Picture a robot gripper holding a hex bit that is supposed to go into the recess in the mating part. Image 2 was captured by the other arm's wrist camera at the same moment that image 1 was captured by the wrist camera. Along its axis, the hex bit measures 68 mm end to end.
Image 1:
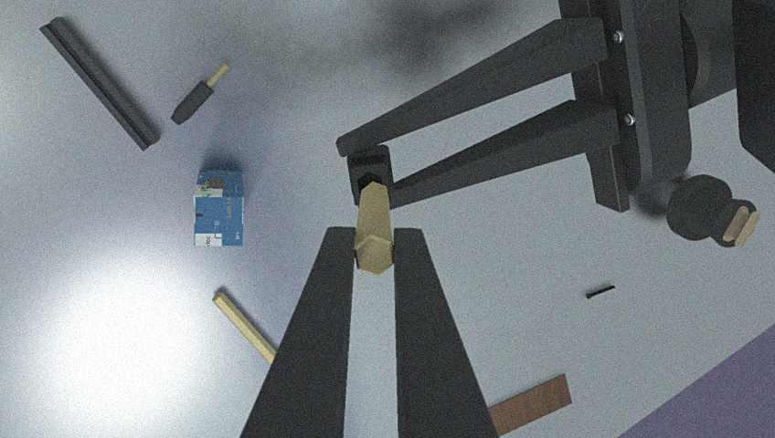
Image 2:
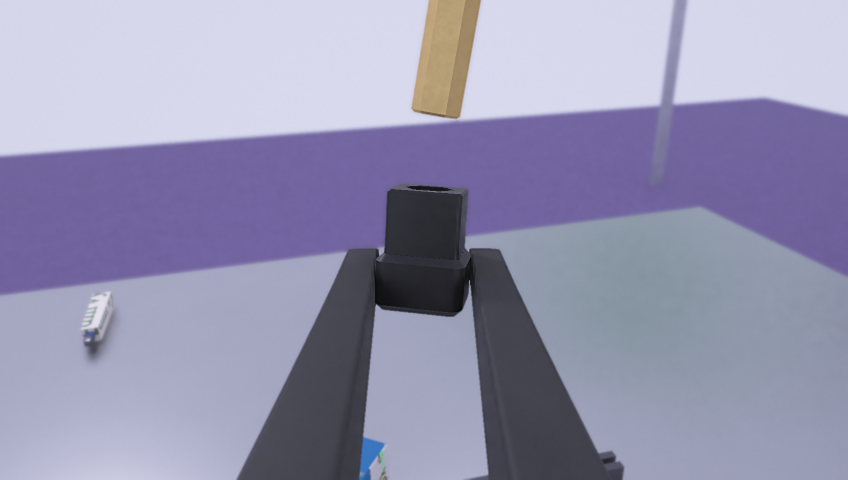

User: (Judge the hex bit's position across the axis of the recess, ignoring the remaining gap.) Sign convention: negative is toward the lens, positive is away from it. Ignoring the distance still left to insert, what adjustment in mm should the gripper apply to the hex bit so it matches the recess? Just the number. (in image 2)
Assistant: 1.9
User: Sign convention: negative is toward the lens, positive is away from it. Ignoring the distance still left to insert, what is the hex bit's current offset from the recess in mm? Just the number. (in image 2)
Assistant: -1.9
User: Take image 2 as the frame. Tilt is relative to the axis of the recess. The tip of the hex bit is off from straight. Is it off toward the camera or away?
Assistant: away
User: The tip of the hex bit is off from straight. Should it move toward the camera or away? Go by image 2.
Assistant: toward
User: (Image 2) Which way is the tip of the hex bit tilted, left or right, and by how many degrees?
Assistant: Left, 6 degrees
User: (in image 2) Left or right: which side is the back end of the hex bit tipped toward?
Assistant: Right
